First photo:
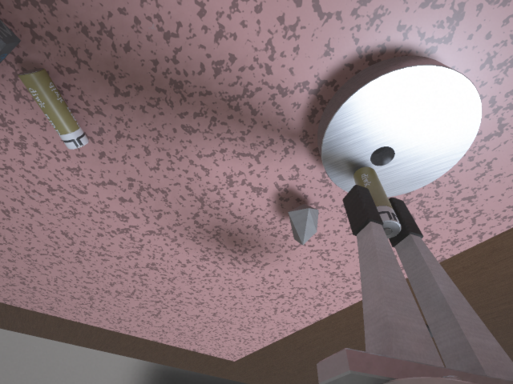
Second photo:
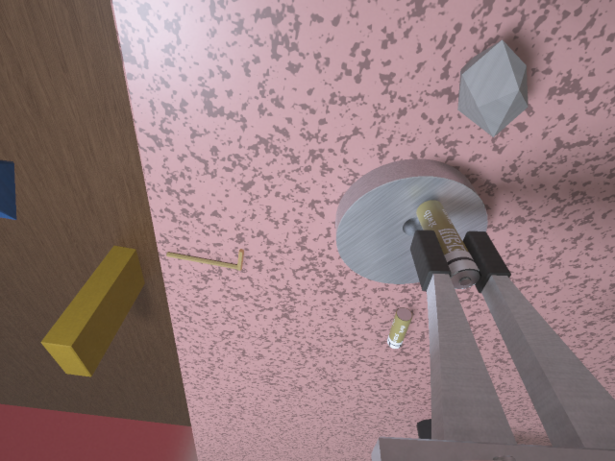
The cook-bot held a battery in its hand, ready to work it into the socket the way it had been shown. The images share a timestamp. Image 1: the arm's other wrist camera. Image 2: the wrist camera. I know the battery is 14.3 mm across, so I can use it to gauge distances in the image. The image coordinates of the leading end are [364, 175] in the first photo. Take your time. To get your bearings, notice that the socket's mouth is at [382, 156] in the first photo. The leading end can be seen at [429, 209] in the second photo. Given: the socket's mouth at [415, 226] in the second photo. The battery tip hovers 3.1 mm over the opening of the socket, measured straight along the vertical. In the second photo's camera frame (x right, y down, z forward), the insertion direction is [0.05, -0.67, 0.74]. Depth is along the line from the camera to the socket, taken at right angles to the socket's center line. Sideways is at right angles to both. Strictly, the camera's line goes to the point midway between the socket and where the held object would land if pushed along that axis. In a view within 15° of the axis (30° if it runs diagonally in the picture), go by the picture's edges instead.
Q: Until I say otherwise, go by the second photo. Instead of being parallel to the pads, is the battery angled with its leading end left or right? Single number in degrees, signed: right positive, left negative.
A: -4
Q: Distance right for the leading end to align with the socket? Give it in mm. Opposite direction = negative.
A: -10.2
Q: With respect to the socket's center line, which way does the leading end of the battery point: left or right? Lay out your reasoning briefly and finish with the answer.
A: Leading end at [429, 209]
50 mm back along its center line: [464, 280]
If it were straight, that would be at [457, 279]
The difference has a component of 6.6 px right
At about 2.48 px/mm, that's 6.6 / 2.48 = 2.7 mm
Its tail end leans asin(2.7 / 50) = 3° that way, so its leading end points left
Final answer: Left
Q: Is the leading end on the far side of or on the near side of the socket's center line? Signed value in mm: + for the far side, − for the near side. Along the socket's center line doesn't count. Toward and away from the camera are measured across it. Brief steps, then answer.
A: The second photo: leading end at [429, 209], socket at [415, 226]
The first photo: leading end at [364, 175], socket at [382, 156]
Let g be the gap along the axis, d the offset away from the second photo's camera, and s the offset to the right in the second photo
s ≈ 10.2 mm
In the second photo it looks -6.9 mm out along the axis: 0.69 g + 0.73 d - 0.03 s = -6.9
In the first photo it looks 5.5 mm out along the axis: 0.63 g - 0.65 d - 0.43 s = 5.5
Solving: g = 3.2 mm, d = -12.1 mm
Final answer: -12.1
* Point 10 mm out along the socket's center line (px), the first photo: [387, 165]
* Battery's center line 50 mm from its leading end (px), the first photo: [386, 230]
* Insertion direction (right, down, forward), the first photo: [0.05, -0.65, 0.76]
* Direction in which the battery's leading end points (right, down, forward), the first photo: [0.10, -0.63, 0.77]
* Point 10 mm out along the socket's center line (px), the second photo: [419, 238]
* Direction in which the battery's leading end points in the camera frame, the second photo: [-0.01, -0.67, 0.74]
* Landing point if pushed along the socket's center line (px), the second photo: [427, 206]
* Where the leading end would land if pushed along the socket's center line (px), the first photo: [363, 172]
